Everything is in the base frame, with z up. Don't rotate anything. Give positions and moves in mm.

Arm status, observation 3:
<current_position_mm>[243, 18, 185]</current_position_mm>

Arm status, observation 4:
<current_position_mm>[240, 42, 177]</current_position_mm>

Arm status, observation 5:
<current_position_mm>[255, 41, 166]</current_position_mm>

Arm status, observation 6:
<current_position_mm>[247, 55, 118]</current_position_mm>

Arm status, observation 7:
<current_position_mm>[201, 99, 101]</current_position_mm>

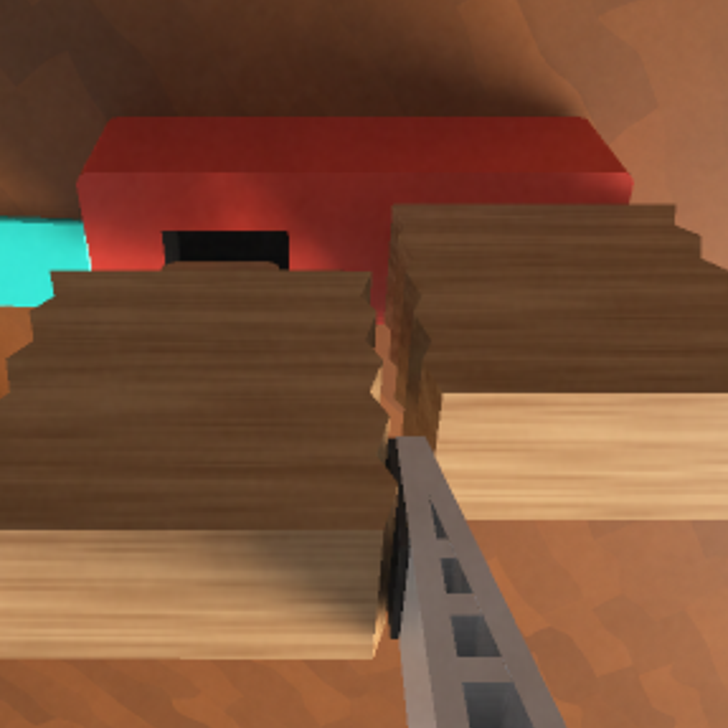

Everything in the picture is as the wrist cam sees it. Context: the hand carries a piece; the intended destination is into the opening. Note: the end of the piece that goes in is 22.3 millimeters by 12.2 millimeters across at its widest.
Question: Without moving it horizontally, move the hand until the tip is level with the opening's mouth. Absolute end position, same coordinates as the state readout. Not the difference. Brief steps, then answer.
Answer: Now at [201, 99, 101]
Move by [0, 0, -7]
x: 201 + 0 = 201
y: 99 + 0 = 99
z: 101 - 7 = 94
So: [201, 99, 94]

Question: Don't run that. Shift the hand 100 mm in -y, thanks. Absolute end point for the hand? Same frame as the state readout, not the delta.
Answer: [201, -1, 101]
